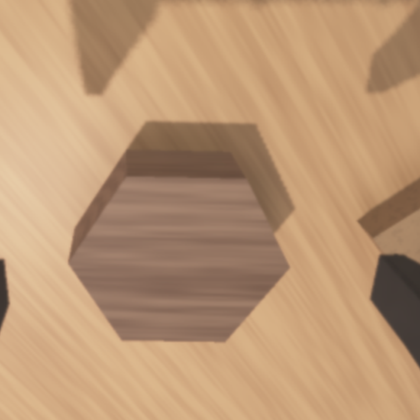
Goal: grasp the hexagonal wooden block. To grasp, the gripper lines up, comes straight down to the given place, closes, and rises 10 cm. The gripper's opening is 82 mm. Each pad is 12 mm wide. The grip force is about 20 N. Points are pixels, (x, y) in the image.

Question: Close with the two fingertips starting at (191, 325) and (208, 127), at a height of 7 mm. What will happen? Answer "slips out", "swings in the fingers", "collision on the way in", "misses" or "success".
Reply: success
